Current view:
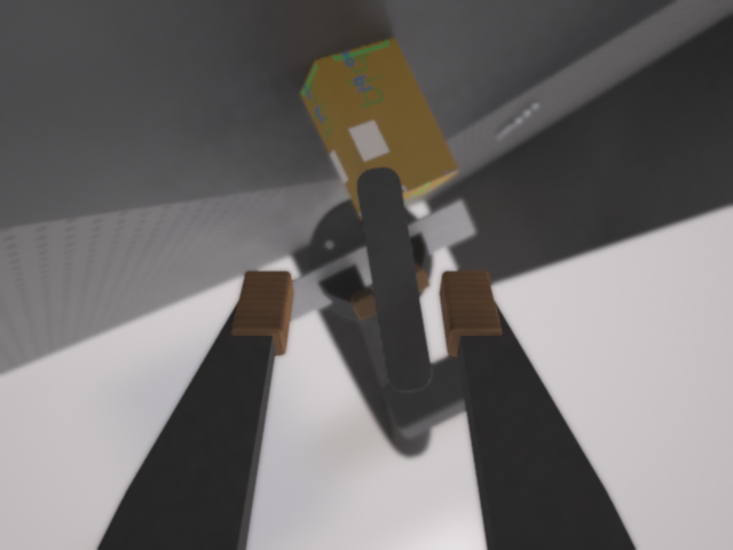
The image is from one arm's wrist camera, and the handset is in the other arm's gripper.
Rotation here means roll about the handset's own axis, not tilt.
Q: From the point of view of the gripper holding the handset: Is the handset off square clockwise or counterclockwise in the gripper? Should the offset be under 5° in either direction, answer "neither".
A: counterclockwise

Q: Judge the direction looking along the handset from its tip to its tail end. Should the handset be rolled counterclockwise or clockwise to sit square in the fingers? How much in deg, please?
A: 17° counterclockwise

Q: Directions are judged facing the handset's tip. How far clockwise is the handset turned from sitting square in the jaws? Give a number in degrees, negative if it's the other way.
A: 17

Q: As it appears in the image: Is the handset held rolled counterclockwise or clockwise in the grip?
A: clockwise
